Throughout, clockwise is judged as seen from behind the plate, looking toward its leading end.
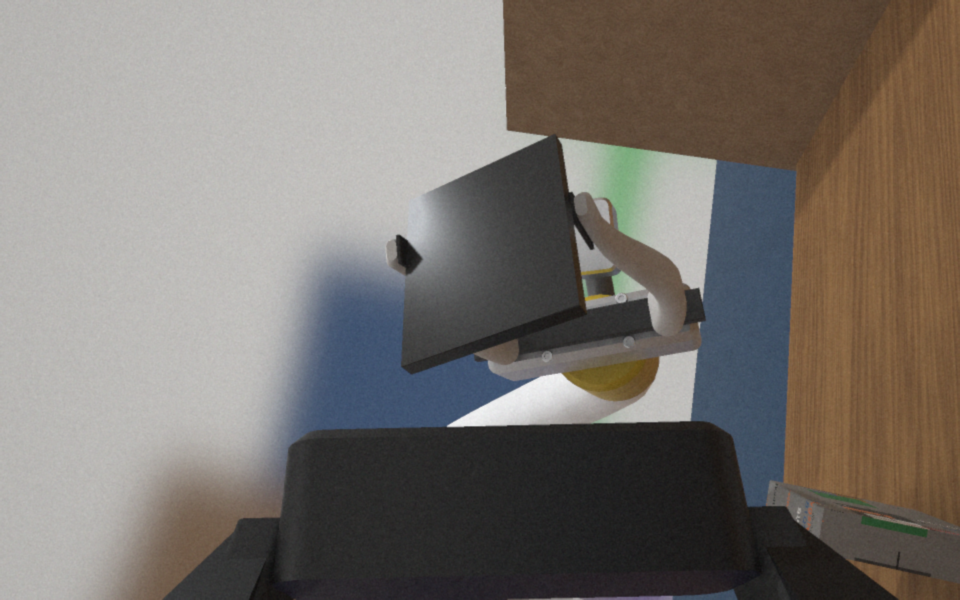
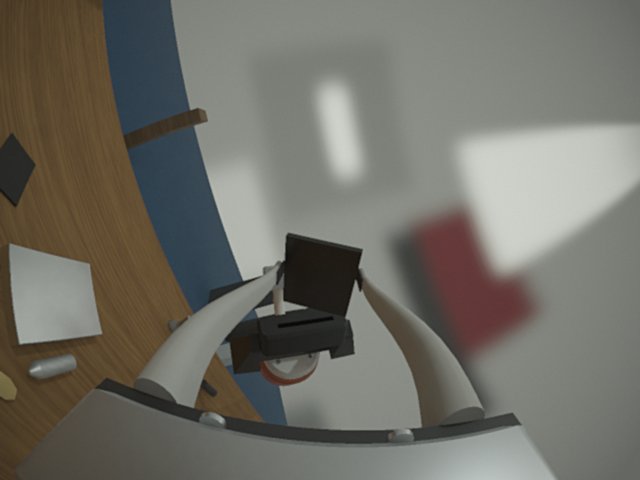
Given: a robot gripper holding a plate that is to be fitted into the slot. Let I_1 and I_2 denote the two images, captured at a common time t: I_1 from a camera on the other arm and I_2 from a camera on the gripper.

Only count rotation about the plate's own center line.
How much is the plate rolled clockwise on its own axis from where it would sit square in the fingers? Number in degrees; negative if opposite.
10
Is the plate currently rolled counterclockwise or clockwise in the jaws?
Clockwise
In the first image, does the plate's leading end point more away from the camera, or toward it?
Toward
